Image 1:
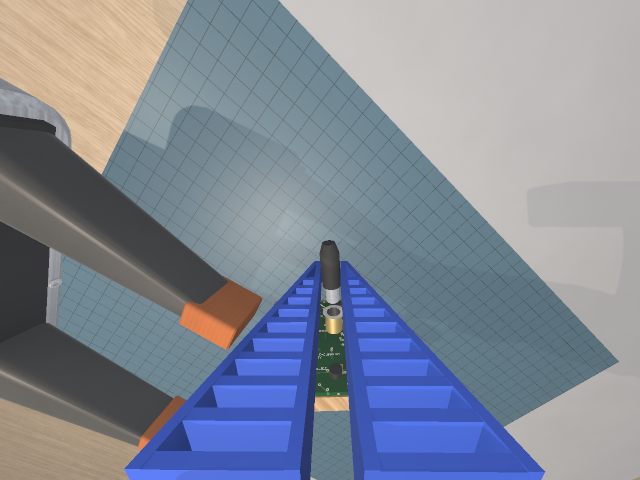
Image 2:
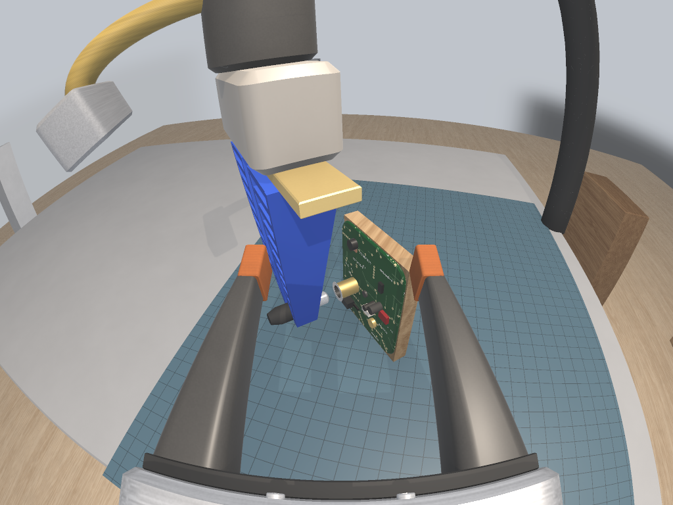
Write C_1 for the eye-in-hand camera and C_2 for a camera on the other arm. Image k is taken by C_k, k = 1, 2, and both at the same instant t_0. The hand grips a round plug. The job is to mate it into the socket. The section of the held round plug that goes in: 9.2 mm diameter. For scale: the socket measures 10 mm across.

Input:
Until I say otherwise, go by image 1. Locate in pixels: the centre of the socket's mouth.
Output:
(333, 311)

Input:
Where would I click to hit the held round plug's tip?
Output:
(333, 301)

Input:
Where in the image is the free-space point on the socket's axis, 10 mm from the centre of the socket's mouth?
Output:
(333, 300)

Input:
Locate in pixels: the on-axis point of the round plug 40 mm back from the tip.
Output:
(329, 250)

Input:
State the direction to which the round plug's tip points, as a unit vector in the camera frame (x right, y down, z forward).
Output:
[0.07, 0.92, 0.39]

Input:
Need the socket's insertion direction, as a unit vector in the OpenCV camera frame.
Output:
[0.04, 0.93, 0.36]

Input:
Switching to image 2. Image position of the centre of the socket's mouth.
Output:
(337, 291)

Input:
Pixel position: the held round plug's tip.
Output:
(326, 296)

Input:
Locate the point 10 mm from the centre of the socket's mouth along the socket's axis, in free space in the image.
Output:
(325, 296)

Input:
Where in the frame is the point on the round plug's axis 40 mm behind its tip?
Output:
(276, 316)

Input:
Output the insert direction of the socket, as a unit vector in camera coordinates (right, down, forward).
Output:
[0.87, -0.31, 0.38]

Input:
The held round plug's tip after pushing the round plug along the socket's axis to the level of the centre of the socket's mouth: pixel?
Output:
(337, 292)

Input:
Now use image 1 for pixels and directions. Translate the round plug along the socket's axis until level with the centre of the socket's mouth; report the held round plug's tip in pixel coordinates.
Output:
(333, 311)

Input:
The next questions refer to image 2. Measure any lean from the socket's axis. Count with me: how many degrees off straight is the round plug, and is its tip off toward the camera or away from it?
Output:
2.6 degrees, away from the camera.

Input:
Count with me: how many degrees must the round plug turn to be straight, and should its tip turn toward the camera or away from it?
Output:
2.6 degrees, toward the camera.

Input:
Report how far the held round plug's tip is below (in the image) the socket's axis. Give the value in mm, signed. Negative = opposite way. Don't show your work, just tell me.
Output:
+0.5

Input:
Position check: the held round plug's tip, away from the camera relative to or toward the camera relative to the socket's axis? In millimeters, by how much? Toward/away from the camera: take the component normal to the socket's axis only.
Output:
Away, 0.4 mm

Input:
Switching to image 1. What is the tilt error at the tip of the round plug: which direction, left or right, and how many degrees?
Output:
Right, 2.0°

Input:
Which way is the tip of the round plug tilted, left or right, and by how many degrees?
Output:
Right, 2.0 degrees
